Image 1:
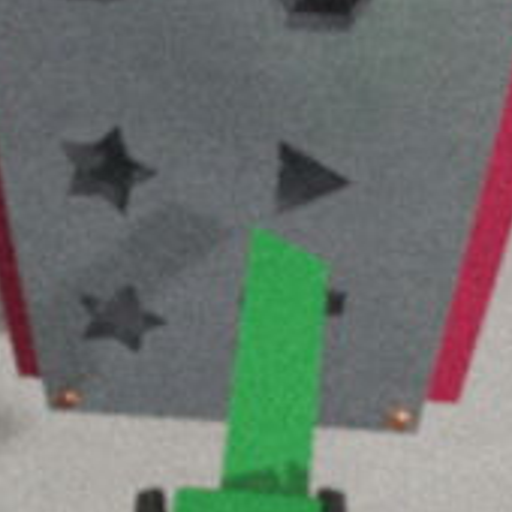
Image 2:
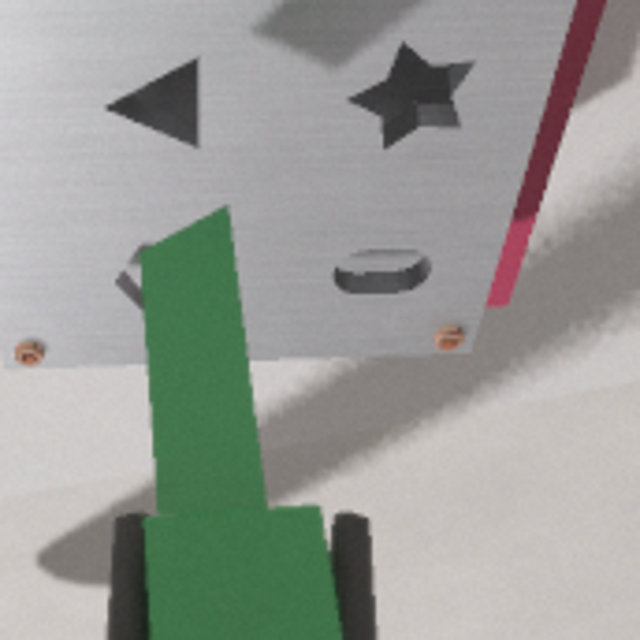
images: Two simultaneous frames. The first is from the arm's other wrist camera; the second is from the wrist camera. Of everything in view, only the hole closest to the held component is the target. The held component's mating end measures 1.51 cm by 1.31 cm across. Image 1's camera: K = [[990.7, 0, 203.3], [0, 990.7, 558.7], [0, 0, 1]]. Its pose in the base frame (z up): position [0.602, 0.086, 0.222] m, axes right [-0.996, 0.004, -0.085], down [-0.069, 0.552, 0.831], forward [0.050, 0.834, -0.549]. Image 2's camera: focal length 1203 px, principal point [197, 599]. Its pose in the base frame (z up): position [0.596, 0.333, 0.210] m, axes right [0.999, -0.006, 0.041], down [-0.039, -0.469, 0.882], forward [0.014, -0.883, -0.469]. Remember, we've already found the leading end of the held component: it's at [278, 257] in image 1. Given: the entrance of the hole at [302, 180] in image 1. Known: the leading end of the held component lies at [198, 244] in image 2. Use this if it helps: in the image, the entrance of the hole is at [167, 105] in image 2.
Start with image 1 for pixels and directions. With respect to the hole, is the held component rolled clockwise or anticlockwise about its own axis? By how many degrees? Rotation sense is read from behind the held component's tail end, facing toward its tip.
Anticlockwise, 1°
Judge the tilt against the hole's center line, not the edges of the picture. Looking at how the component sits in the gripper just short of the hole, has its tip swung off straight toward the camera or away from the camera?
Its tip has swung 4° toward the camera.
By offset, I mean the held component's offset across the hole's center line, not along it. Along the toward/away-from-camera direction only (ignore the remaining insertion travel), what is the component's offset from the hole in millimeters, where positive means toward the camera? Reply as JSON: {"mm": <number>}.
{"mm": 3.1}
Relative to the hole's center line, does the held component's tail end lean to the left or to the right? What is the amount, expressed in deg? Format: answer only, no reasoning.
Left, 2°
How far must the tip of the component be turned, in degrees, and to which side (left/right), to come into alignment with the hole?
2 degrees, left
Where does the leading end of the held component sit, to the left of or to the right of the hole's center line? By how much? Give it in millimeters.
Left, 3.7 mm
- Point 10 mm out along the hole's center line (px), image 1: [301, 214]
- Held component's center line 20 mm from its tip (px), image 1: [268, 344]
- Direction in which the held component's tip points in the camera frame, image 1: [0.12, -0.87, 0.48]
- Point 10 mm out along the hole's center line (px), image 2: [169, 151]
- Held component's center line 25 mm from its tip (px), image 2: [212, 371]
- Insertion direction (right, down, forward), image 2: [-0.04, -0.88, 0.47]
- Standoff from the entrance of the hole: 26.0 mm
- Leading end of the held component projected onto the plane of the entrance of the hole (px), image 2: [191, 120]
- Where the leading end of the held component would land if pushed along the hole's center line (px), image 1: [284, 166]
